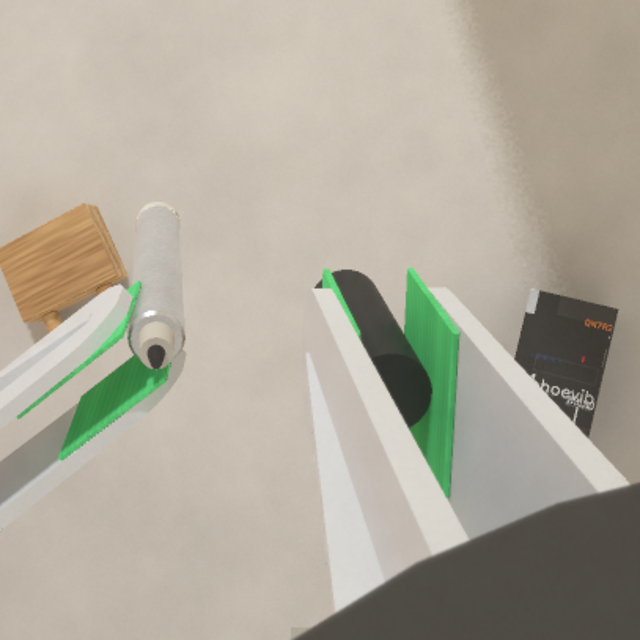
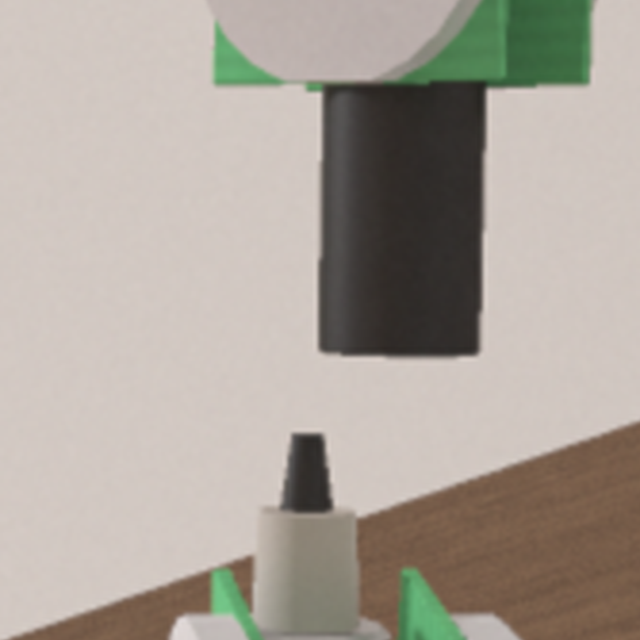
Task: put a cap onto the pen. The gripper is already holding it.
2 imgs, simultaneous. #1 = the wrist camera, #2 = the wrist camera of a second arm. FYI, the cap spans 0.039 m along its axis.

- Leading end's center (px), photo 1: [344, 302]
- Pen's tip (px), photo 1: [156, 363]
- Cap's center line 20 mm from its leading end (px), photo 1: [365, 344]
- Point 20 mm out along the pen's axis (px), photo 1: [155, 410]
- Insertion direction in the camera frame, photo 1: [0.00, -0.24, 0.97]
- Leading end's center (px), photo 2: [398, 353]
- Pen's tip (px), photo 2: [307, 433]
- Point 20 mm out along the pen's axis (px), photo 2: [312, 117]
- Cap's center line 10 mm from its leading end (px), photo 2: [401, 219]
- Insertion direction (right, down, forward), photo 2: [0.00, 1.00, 0.08]
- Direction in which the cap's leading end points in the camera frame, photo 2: [-0.01, 1.00, 0.07]
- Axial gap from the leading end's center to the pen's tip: 3.1 mm
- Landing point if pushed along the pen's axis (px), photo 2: [397, 395]
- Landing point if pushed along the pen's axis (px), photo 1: [341, 296]
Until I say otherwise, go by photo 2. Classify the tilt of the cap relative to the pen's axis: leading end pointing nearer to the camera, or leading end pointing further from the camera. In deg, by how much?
0.5° nearer
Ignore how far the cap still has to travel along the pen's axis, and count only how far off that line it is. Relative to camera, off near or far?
Far
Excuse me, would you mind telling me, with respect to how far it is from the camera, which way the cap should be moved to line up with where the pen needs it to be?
Nearer the camera
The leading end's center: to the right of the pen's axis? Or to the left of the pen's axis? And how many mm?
6.0 mm right
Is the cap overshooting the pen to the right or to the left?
right
